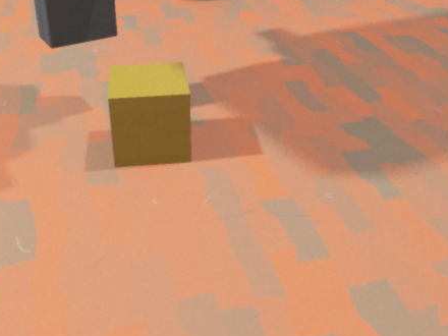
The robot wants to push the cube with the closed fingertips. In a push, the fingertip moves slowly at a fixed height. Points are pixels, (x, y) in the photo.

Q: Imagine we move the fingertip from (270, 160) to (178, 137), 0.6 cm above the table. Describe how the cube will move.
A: It slides, and turns clockwise by about 15° (seen from above).
